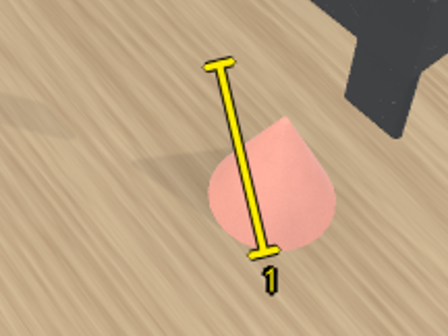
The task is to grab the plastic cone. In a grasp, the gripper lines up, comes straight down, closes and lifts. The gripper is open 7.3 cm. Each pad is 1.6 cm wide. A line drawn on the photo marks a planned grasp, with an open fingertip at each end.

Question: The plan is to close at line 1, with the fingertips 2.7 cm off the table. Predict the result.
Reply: It slips out as the fingers close.
